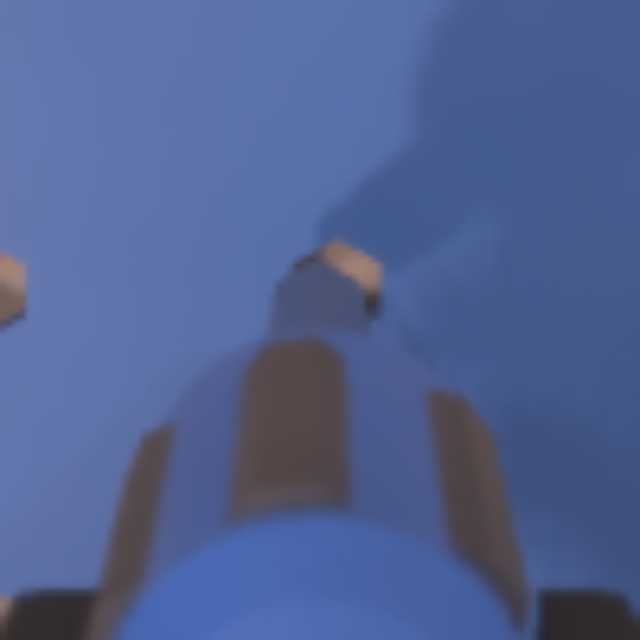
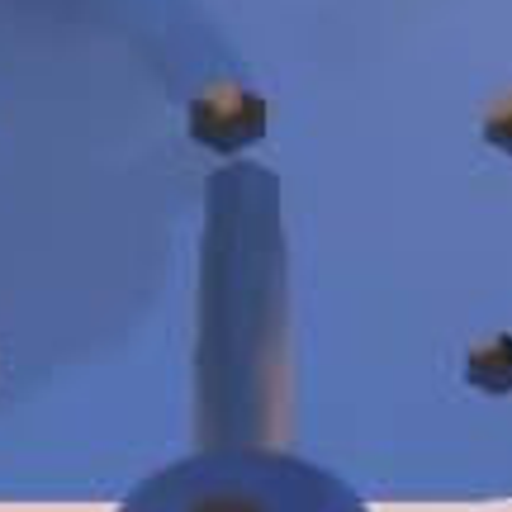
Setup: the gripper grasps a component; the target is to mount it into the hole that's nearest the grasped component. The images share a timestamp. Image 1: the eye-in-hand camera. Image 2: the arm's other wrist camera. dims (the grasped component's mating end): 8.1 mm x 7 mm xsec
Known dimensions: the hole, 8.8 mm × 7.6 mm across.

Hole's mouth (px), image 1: (337, 289)
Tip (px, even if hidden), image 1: (318, 306)
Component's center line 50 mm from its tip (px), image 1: (318, 478)
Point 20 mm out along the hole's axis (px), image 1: (338, 343)
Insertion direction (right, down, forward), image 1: [0.00, -0.29, 0.96]
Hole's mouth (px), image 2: (227, 119)
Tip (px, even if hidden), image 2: (242, 190)
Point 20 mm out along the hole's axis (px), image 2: (226, 221)
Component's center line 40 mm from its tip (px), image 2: (243, 442)
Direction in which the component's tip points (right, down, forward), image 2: [0.00, -0.66, 0.75]
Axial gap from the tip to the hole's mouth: 12.2 mm
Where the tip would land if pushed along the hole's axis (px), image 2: (242, 129)
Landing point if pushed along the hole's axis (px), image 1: (318, 275)
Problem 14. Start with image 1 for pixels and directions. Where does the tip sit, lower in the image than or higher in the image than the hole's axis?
Higher
